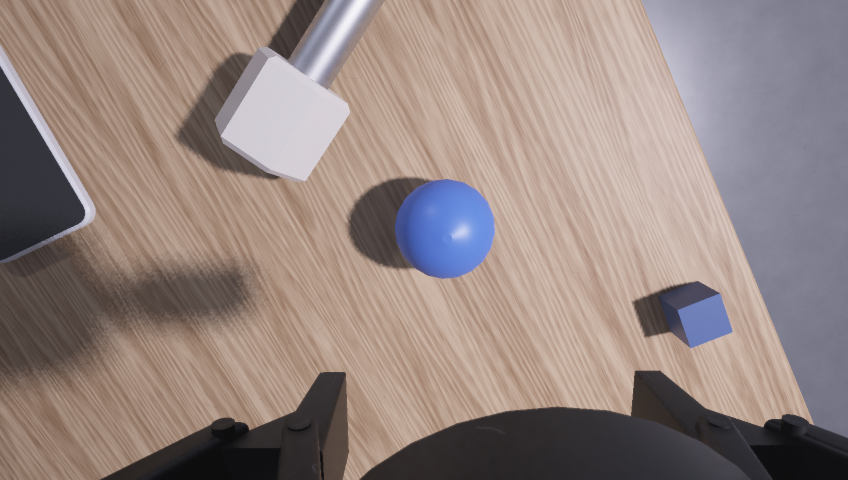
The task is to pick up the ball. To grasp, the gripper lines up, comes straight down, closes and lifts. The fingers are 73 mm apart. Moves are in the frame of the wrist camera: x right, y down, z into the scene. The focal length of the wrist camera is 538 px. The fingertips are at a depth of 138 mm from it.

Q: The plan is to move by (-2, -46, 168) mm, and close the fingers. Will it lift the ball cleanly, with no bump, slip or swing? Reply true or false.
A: true

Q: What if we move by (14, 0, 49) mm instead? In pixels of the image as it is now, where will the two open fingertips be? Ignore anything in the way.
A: (408, 368) and (617, 366)

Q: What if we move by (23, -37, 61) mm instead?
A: (433, 261) and (630, 260)
